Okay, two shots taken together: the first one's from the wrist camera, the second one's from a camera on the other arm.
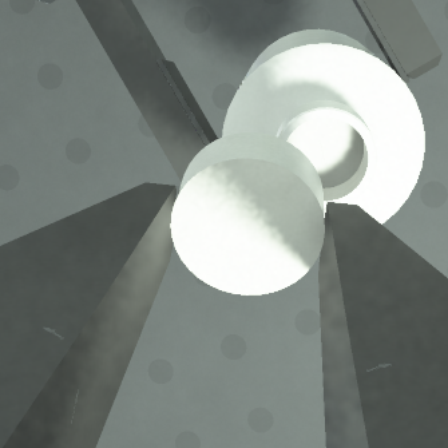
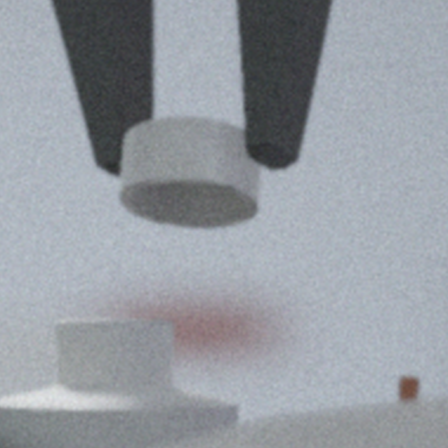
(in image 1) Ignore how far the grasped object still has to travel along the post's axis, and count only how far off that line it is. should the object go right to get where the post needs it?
yes
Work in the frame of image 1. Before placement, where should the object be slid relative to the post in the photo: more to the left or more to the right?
It should be slid more to the right.
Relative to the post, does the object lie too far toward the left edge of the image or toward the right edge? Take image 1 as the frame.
It lies too far toward the left edge.
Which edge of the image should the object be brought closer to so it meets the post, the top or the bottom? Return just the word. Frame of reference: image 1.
top
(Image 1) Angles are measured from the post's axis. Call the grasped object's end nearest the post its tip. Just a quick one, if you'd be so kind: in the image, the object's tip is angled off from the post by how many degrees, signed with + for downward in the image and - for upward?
-11°
